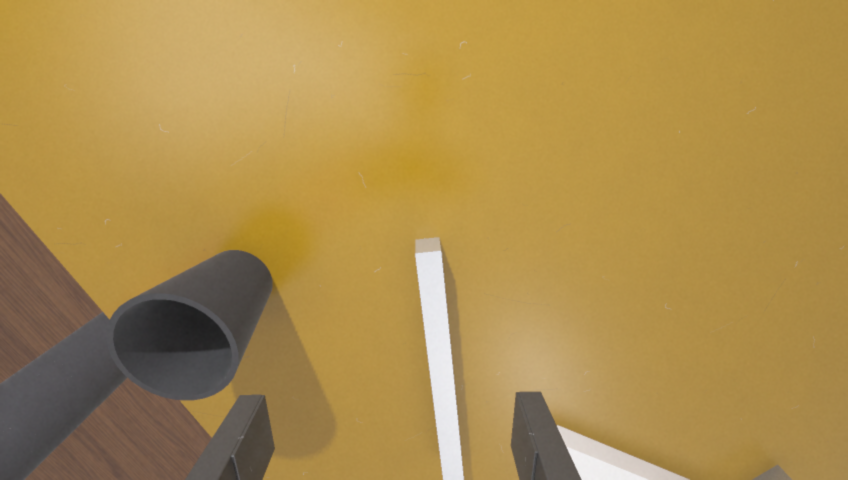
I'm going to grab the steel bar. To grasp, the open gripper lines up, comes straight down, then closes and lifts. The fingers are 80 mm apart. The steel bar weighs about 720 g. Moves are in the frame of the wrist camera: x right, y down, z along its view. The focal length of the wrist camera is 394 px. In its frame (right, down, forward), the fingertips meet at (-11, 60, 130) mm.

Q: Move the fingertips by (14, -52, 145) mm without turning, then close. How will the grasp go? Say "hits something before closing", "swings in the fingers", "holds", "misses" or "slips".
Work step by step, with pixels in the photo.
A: Open fingertips: (371, 251) and (486, 250)
Their height above the table: 9 mm
Way in: clear.
The fingers overlap it by 17 mm from their tips.
Width at the pads: 18 mm
Once gripped, the pads press on it head-on.
Weight: about 720 g
Center of mass: (441, 371), 100 mm horizontally from the middle of where it's gripped
That's more twist than the pads can resist.
Answer: swings in the fingers
